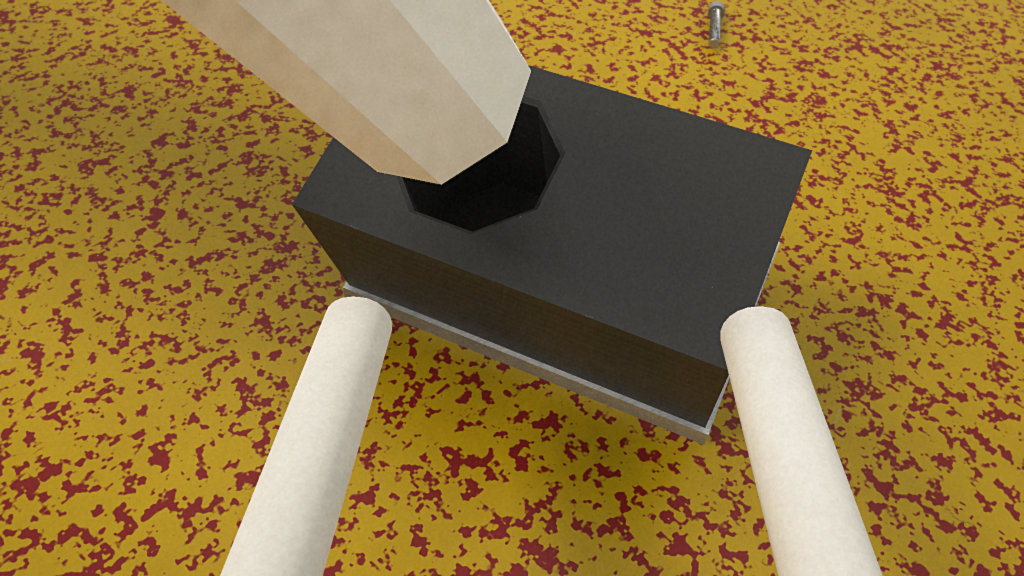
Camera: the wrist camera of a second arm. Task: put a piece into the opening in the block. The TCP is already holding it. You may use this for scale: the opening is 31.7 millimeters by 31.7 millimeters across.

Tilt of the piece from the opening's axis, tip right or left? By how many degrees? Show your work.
Tip at (438, 94)
20 mm back along its center line: (381, 31)
If it were straight, that would be at (413, 12)
The difference has a component of 35.5 px left
At about 6.65 px/mm, that's 35.5 / 6.65 = 5.3 mm
Its back end leans asin(5.3 / 20) = 15° that way, so its tip points right
Answer: right, 15°
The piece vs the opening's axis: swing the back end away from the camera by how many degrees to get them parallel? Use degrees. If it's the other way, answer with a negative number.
3
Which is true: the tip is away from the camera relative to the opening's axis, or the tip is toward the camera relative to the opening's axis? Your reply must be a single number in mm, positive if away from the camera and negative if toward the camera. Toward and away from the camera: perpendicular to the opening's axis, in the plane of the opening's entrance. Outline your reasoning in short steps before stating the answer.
Tip at (438, 94), opening at (476, 155)
Gap along the axis ≈ 27.0 mm
Pushed straight in, it lands at (463, 176)
Its miss has a component of 16.9 px toward the camera
Scale that way ≈ 4.14 px/mm
Offset = 16.9 / 4.14 = 4.1 mm
Answer: -4.1
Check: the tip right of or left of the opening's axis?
left
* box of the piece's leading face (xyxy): [356, 11, 527, 182]
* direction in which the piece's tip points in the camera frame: [0.35, 0.26, 0.90]
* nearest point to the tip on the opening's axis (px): (453, 70)
